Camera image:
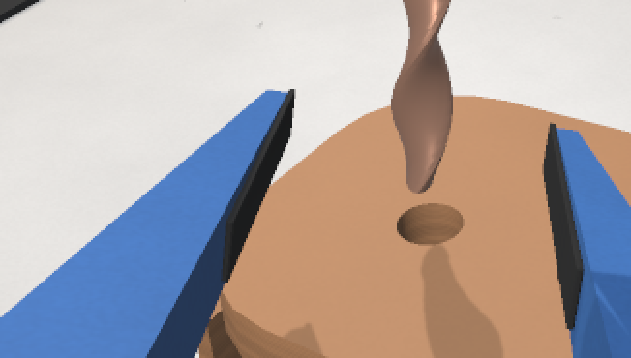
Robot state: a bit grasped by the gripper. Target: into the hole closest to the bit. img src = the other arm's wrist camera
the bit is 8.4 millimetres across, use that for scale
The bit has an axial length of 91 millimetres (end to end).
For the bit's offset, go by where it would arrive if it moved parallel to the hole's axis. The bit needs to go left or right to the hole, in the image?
Right
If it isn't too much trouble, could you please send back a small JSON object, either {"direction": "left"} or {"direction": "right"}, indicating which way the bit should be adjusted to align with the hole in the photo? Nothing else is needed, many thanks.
{"direction": "right"}
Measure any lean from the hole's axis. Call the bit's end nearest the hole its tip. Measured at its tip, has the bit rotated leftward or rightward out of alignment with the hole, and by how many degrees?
Leftward, 6°
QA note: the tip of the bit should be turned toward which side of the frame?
Right
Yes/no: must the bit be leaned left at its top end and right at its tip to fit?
yes
